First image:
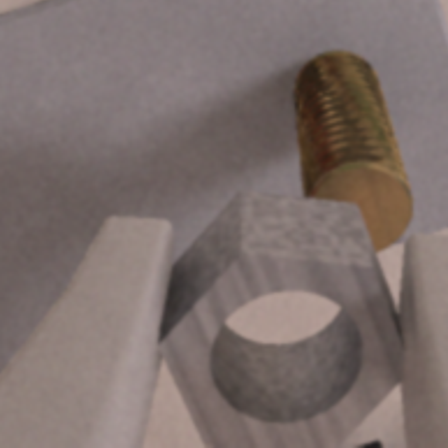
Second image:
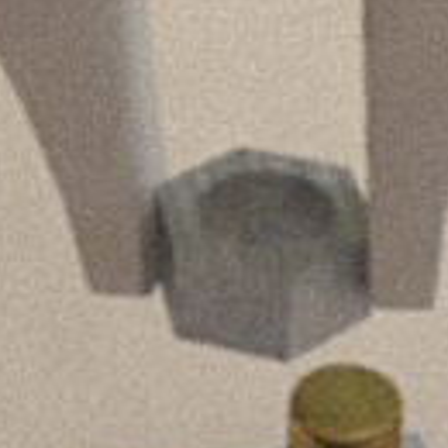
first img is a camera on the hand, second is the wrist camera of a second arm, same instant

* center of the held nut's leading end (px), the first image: x=280, y=284
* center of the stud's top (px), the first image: x=360, y=212
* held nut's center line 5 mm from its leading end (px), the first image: x=284, y=326
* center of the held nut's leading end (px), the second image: x=261, y=296
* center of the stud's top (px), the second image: x=346, y=397
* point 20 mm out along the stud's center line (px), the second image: x=359, y=202
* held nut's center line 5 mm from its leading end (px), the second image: x=263, y=245
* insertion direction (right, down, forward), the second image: [0.02, 0.72, 0.70]
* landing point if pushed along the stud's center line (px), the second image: x=259, y=387
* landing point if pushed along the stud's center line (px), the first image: x=276, y=212
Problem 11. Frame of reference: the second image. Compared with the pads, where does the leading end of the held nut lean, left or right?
left
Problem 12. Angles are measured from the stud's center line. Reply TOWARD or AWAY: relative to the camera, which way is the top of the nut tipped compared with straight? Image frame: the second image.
AWAY
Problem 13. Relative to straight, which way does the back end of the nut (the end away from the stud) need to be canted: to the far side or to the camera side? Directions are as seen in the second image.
Camera side
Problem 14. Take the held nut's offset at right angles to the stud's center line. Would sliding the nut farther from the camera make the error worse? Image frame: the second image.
Yes
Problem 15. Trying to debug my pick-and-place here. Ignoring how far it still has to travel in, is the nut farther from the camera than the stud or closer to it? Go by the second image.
Farther
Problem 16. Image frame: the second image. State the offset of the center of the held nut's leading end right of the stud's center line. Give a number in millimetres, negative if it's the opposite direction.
-7.5
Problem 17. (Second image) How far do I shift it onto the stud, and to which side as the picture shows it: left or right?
7.5 mm to the right
